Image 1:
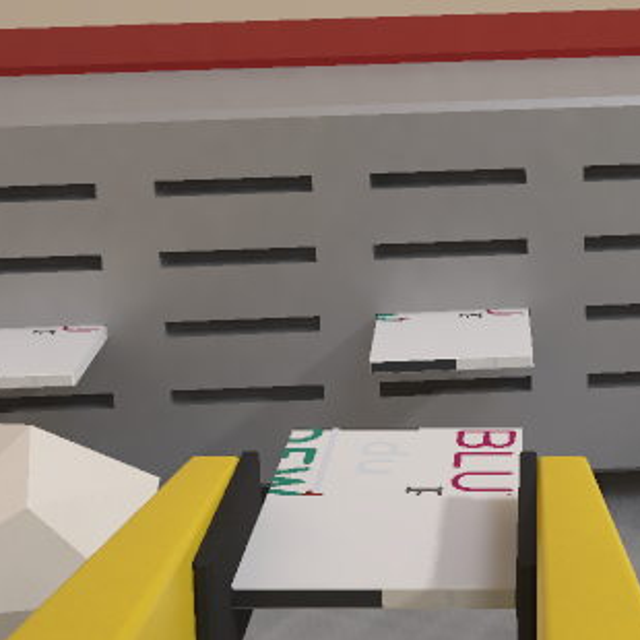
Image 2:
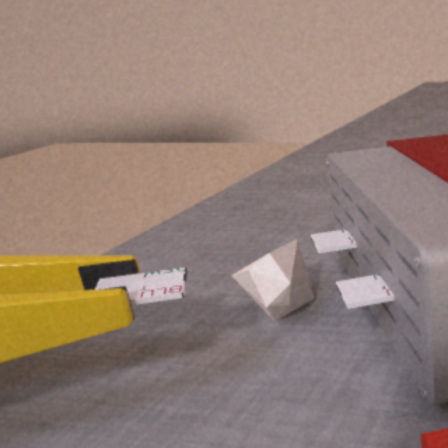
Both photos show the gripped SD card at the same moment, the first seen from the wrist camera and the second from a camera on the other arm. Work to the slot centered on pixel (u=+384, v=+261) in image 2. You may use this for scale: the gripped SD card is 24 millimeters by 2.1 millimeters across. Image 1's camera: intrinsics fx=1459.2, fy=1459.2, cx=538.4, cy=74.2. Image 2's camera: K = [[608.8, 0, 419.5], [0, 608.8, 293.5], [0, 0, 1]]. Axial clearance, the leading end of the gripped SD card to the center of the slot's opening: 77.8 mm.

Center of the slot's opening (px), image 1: [450, 249]
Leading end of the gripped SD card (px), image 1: [408, 436]
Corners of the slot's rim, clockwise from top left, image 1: [372, 244], [527, 238], [528, 254], [373, 260]
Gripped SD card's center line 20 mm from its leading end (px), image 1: [389, 528]
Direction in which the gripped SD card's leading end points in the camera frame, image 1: [0.00, -0.18, 0.98]
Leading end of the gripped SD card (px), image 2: [185, 281]
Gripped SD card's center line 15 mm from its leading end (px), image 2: [143, 287]
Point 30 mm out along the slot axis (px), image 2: [312, 273]
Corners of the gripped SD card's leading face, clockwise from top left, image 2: [186, 267], [187, 272], [184, 297], [182, 292]
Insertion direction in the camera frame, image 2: [0.95, -0.18, 0.27]
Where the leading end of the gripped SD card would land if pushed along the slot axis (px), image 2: [381, 249]
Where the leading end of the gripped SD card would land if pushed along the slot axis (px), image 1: [430, 224]

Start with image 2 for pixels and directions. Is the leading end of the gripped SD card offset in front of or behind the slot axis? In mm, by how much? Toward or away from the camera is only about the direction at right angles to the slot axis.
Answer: 1.3 mm behind

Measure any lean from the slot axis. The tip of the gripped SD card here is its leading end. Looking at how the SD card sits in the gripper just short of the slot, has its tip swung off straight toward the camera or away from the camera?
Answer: Its tip has swung 2° toward the camera.

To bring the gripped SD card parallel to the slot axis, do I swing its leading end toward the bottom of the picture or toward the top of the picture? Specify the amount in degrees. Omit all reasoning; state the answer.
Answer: 1 deg up
